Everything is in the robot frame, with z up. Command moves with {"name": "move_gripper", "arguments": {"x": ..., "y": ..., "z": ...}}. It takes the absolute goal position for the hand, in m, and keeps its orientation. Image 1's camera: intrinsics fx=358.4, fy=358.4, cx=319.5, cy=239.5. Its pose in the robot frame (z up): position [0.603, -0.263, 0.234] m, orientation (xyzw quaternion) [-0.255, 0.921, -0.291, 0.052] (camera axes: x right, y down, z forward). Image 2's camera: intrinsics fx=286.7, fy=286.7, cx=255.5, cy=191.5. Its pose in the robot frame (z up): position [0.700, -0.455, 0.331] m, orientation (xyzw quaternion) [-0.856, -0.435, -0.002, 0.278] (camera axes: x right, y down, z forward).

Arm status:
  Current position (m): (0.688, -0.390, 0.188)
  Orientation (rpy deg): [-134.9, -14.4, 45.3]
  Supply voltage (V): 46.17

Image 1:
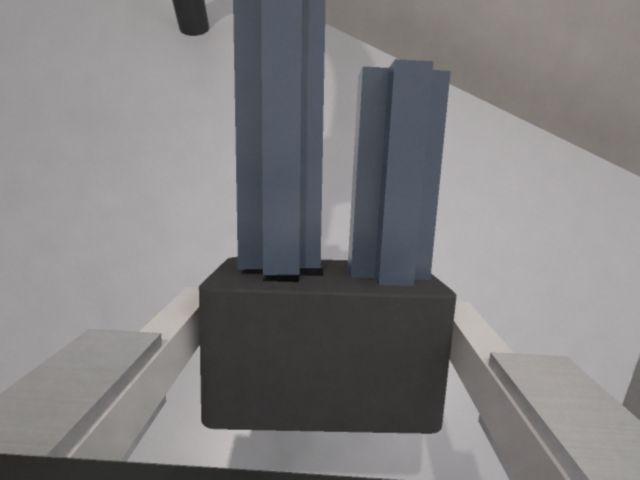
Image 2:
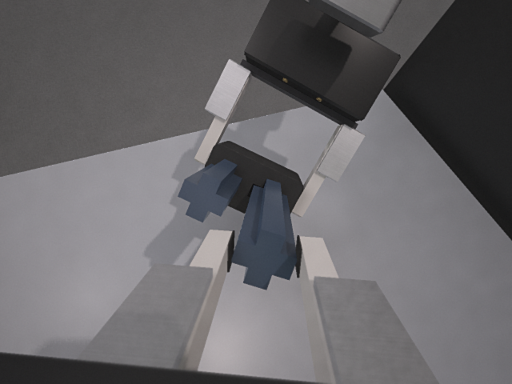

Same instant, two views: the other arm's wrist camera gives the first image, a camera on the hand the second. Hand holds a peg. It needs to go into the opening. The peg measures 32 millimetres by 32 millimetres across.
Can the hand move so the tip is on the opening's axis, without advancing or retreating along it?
{"name": "move_gripper", "arguments": {"x": 0.687, "y": -0.392, "z": 0.187}}

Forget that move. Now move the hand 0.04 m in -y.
{"name": "move_gripper", "arguments": {"x": 0.688, "y": -0.430, "z": 0.188}}
